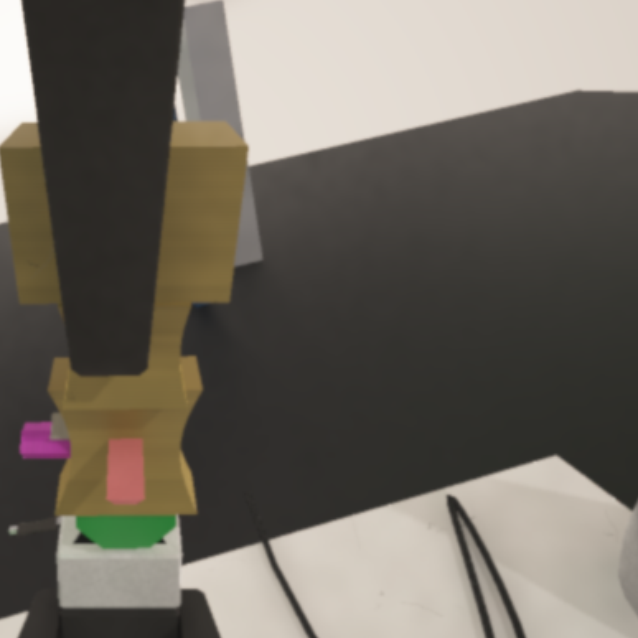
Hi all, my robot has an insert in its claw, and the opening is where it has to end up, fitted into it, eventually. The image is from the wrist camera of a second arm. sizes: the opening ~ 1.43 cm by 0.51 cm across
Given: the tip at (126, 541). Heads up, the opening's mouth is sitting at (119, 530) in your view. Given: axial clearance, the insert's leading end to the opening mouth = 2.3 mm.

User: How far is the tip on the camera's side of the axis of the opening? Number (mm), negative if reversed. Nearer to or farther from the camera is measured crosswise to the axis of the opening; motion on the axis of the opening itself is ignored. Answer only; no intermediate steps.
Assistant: 4.3
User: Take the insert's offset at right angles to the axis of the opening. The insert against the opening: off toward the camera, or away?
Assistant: toward the camera
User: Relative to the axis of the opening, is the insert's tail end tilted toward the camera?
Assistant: Yes
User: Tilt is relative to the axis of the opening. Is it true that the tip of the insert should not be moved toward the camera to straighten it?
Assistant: No
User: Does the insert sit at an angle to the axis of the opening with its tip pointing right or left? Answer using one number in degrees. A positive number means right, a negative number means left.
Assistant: 0.1
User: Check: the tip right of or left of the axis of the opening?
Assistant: Right
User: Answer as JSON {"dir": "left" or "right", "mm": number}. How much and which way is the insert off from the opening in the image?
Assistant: {"dir": "right", "mm": 1.0}
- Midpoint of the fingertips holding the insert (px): (111, 329)
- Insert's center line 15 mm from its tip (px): (125, 458)
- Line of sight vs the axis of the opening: 44.3 degrees
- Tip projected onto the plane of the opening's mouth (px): (126, 554)
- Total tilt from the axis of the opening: 1.7 degrees
